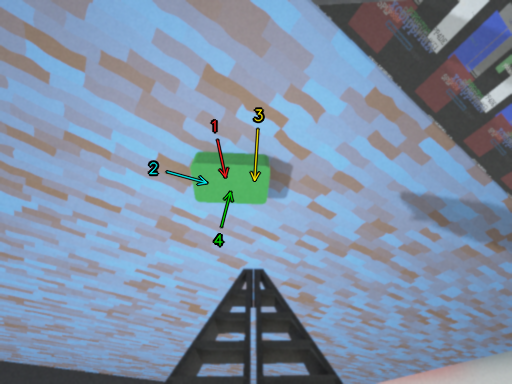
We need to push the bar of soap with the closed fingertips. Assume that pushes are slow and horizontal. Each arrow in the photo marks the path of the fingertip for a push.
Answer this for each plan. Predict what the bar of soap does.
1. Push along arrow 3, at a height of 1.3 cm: It slides, and turns clockwise by about 30° (seen from above).
